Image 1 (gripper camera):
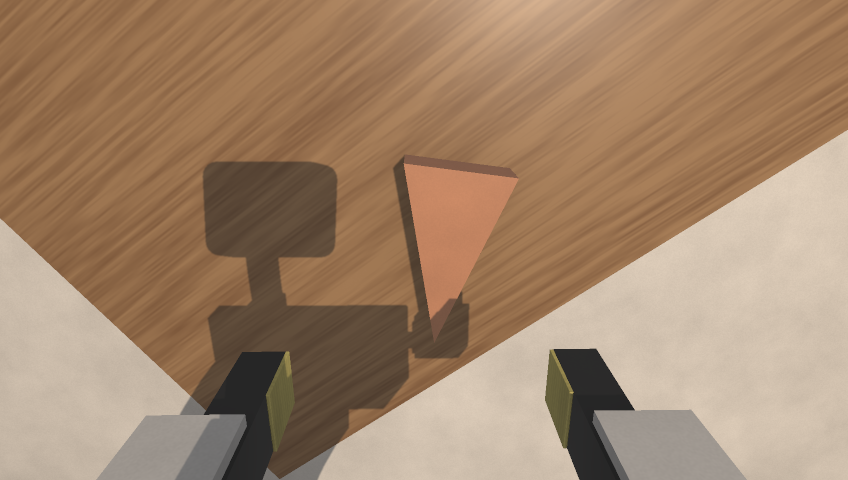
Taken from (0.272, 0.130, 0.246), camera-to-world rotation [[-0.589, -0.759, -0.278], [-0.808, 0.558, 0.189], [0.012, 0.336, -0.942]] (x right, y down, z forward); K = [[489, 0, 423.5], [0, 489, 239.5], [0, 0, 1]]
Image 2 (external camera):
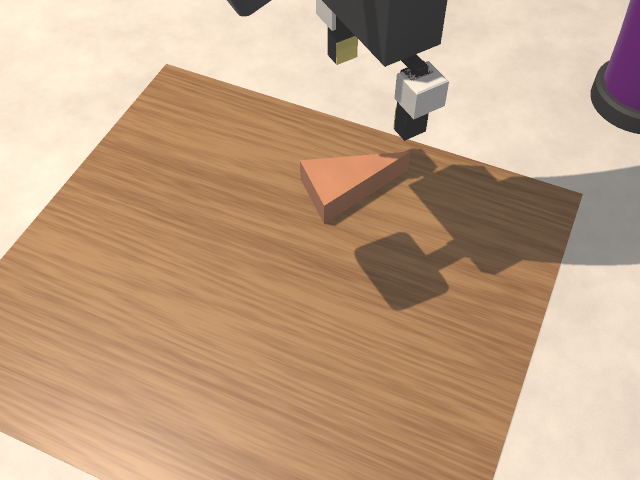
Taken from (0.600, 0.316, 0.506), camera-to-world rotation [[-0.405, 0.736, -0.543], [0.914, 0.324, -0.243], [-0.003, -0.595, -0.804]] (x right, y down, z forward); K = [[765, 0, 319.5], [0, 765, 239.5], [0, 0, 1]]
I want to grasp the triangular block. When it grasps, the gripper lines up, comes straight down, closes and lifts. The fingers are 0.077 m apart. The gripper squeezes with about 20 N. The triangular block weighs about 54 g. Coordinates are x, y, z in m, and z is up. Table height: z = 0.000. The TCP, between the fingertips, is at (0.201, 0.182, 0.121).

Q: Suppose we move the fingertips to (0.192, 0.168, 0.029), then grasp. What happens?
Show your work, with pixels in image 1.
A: Open fingertips: (373, 258) and (534, 257)
Their height above the table: 0.029 m
Way in: clear.
Between the pads: nothing. They close 0.004 m short of it.
Answer: The fingers miss it, and close on air.
